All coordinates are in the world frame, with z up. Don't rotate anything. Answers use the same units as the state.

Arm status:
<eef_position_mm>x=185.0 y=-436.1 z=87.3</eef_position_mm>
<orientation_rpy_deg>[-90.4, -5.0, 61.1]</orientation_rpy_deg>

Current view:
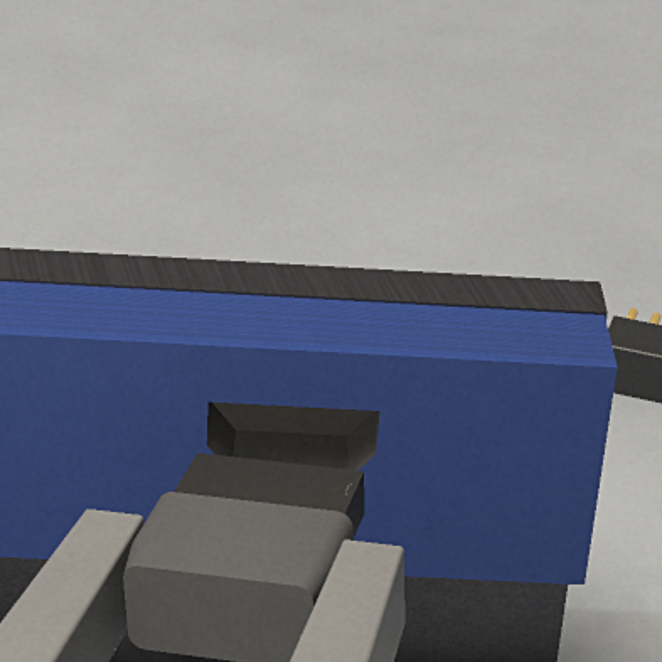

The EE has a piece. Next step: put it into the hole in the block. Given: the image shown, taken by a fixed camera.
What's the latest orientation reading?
[-90.4, -5.0, 61.1]
